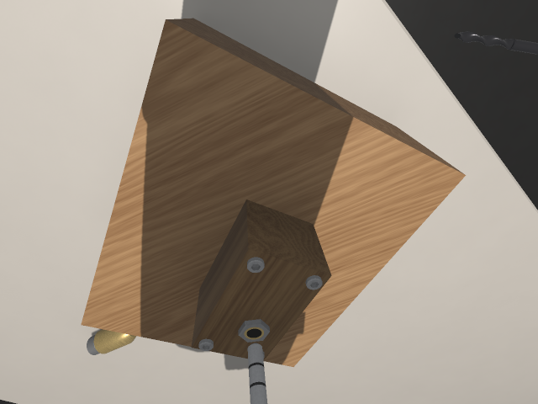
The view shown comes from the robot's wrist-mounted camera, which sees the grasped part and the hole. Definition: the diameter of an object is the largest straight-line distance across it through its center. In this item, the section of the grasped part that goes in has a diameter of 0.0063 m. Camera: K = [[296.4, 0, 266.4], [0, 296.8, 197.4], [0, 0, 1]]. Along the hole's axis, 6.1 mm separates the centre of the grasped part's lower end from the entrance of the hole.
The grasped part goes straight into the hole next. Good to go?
Yes. It's lined up and straight, so push it straight in.
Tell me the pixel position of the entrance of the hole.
[254, 333]
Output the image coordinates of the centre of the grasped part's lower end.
[254, 346]
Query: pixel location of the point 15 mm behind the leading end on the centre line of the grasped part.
[257, 382]
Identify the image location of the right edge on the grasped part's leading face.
[259, 345]
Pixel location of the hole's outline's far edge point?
[254, 337]
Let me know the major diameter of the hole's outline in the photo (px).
15 px
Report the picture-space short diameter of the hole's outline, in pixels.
9 px
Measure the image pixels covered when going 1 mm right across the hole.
2.2
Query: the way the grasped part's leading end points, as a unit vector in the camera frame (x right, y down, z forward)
[-0.10, -0.52, 0.85]
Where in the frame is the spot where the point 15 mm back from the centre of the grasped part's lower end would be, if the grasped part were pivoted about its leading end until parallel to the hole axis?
[256, 382]
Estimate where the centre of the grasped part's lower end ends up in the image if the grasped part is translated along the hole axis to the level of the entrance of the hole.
[254, 333]
